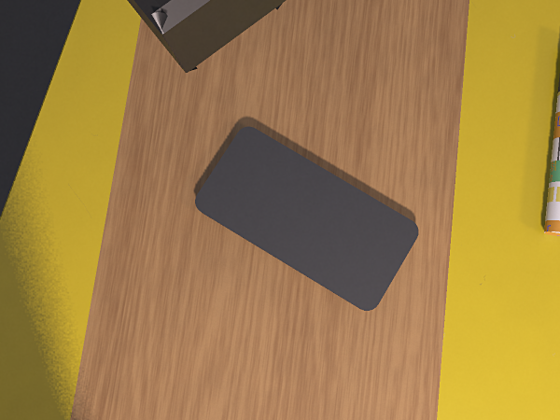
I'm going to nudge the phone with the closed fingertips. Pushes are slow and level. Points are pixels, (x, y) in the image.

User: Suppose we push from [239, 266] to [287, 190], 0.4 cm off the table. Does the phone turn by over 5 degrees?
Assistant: Yes.
